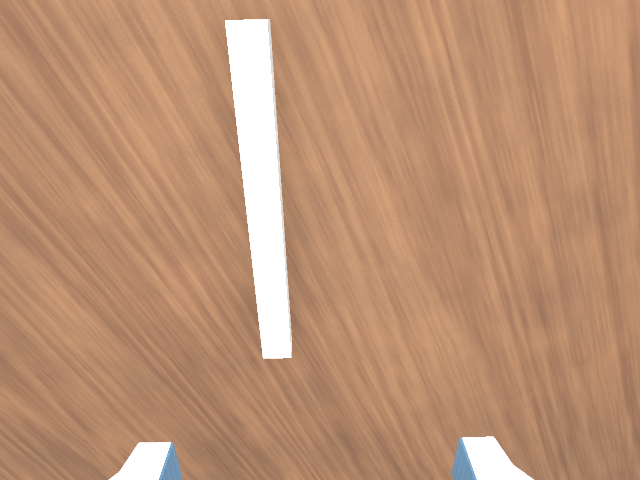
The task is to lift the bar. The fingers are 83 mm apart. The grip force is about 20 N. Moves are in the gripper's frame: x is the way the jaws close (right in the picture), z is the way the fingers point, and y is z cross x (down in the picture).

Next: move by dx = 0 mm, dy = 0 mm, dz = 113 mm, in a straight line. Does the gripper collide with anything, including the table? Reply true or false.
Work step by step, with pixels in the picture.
Path of the gripper's tip: (317, 458) to (315, 264)
Height above the table: 121 mm to 8 mm
Nothing is in the way.
Answer: false

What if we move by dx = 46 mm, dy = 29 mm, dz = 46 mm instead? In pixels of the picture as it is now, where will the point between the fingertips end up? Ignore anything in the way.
(423, 400)

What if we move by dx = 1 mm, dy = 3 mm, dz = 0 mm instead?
(319, 463)

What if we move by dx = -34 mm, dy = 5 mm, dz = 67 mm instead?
(238, 327)

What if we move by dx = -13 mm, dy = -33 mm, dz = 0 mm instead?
(267, 377)
